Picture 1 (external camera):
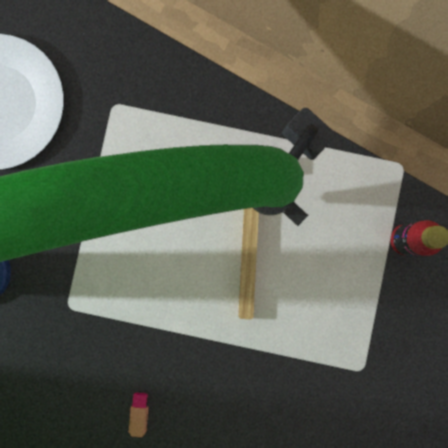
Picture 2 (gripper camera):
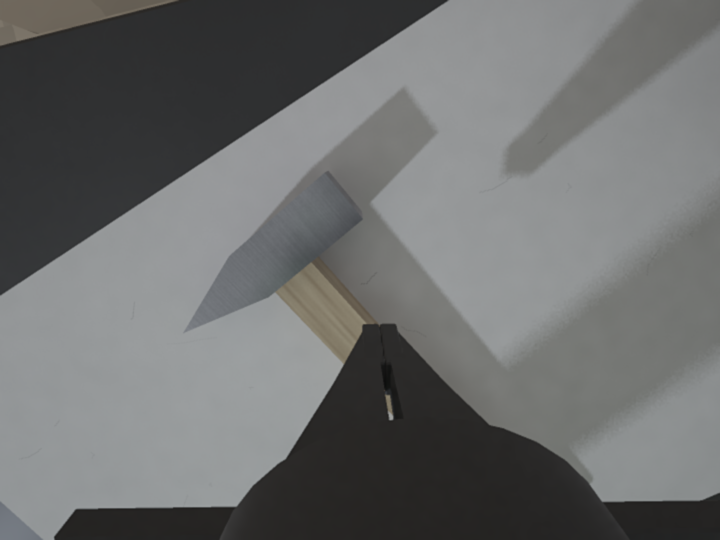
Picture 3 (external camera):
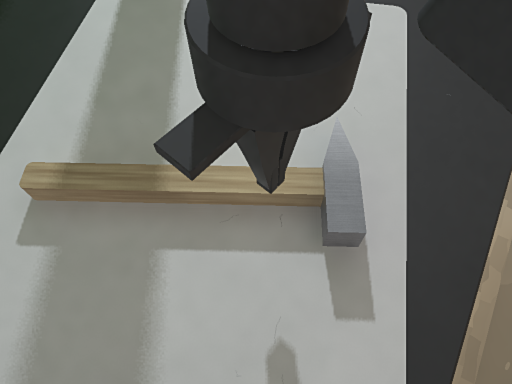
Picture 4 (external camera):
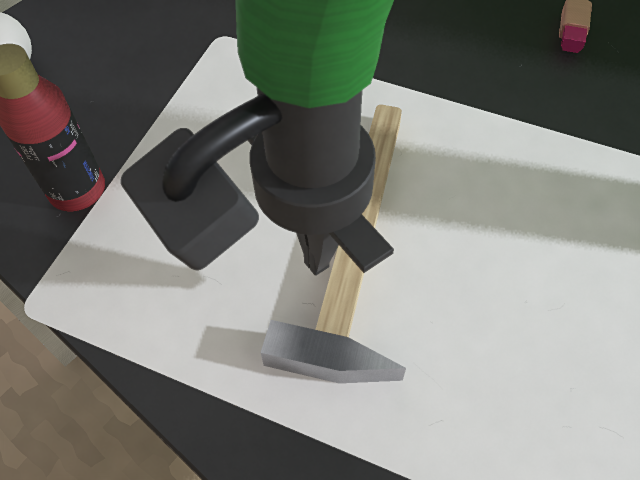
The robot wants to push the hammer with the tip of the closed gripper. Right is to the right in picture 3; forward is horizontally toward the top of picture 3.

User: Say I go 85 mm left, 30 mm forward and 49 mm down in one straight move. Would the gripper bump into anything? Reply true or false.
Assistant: true
